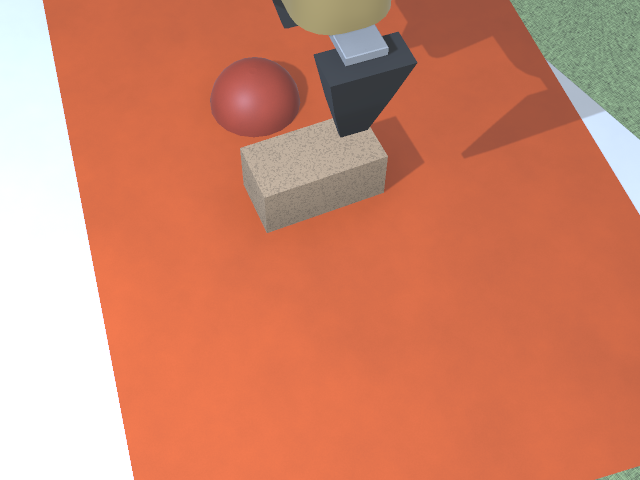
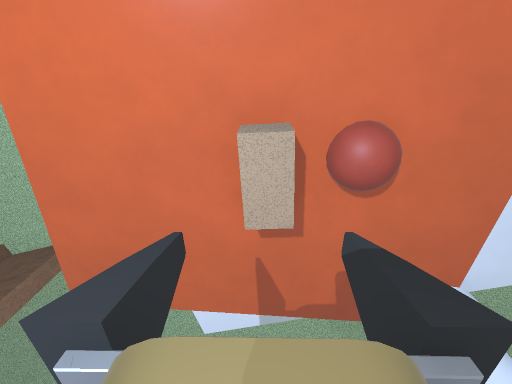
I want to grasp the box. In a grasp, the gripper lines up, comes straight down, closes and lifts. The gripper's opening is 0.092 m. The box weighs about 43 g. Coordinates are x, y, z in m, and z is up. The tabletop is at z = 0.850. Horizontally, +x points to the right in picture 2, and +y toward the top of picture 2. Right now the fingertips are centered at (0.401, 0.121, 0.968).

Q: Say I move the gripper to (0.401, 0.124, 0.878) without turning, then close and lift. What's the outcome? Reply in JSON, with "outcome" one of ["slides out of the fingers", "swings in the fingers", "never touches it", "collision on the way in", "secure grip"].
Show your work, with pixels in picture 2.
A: Open fingertips: (212, 180) and (313, 179)
Their height above the table: 0.028 m
Way in: clear.
The fingers overlap it by 0.013 m from their tips.
Width at the pads: 0.045 m
Once gripped, the pads press on it head-on.
Weight: about 43 g
Center of mass: (267, 176), 0.001 m horizontally from the middle of where it's gripped
The pads can hold that.
Answer: {"outcome": "secure grip"}

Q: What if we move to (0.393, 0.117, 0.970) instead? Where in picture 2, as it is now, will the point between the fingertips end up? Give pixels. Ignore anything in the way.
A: (248, 250)

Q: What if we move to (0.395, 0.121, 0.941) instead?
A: (253, 219)

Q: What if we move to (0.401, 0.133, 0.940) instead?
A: (262, 201)

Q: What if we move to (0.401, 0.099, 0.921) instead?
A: (262, 229)

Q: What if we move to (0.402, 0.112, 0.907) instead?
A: (263, 206)

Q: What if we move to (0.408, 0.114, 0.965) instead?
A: (273, 248)

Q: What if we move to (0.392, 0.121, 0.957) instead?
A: (248, 232)

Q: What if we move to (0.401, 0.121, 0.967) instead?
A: (262, 242)
